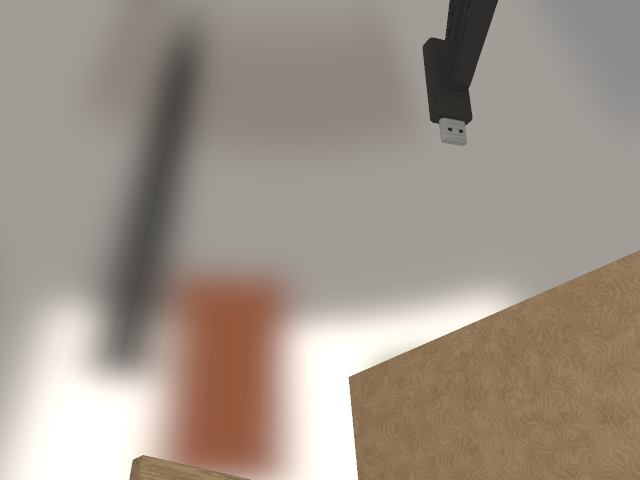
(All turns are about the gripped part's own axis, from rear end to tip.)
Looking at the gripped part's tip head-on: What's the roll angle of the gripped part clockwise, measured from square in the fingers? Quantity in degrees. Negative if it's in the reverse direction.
17

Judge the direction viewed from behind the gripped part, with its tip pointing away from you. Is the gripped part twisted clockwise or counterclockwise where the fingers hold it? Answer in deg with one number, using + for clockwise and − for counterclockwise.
-17

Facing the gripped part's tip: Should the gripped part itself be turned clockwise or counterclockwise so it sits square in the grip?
Counterclockwise
